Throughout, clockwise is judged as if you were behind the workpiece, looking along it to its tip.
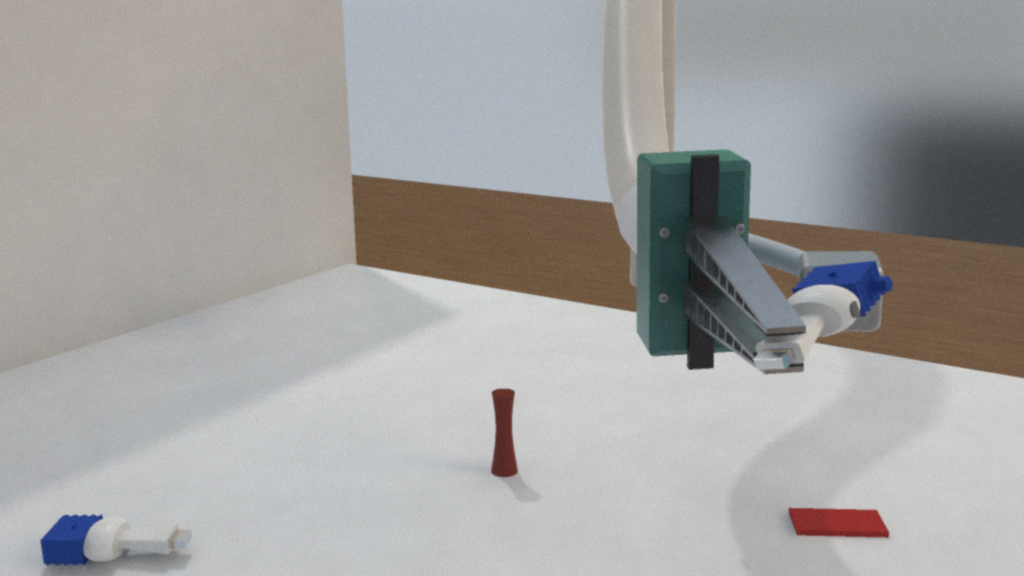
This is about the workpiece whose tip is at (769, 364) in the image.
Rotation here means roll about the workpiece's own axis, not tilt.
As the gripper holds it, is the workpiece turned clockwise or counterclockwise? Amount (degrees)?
16 degrees clockwise
